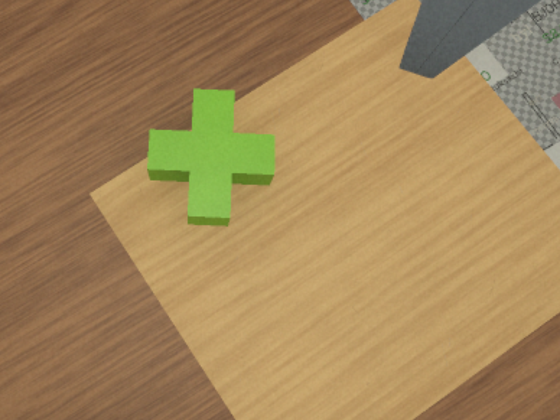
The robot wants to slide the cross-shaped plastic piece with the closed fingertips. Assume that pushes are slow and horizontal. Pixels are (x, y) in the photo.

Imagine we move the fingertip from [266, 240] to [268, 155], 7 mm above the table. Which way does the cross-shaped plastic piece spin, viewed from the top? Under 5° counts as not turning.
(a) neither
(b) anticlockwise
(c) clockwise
b

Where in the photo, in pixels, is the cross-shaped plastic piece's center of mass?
[211, 158]
